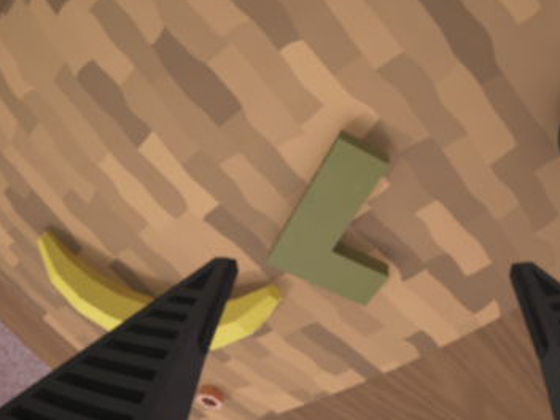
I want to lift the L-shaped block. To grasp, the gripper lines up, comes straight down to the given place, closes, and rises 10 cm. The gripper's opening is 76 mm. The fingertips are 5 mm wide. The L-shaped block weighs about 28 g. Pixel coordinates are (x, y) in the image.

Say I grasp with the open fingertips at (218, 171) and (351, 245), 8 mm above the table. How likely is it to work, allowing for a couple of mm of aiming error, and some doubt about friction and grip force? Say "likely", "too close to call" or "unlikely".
too close to call
